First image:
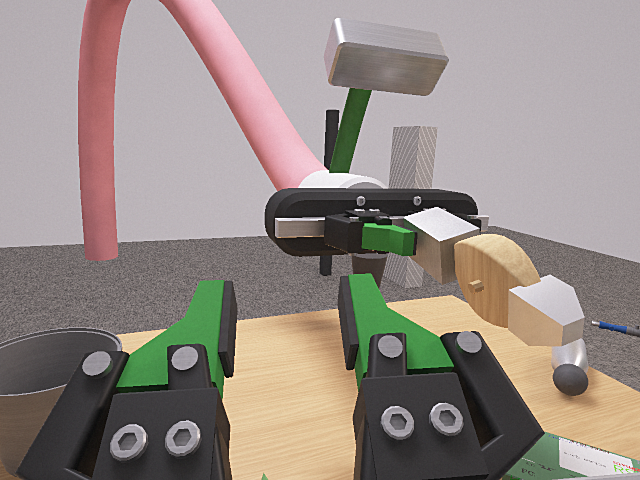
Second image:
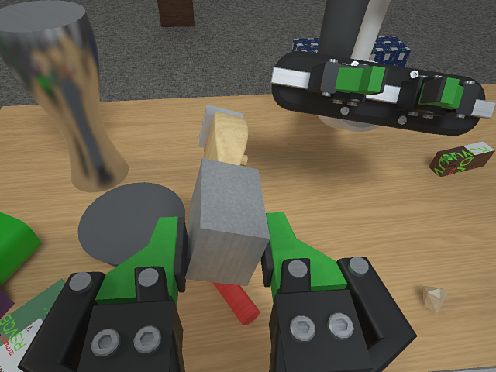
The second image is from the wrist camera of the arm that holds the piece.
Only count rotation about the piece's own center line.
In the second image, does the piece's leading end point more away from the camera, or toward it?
away
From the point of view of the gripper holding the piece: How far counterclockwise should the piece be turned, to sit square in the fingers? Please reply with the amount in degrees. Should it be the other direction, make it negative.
16
